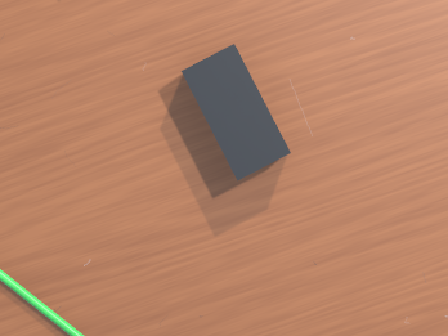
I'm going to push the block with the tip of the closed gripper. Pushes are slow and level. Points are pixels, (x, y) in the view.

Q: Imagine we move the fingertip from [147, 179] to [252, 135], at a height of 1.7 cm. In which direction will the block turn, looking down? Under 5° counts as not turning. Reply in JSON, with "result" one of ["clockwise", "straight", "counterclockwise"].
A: {"result": "counterclockwise"}
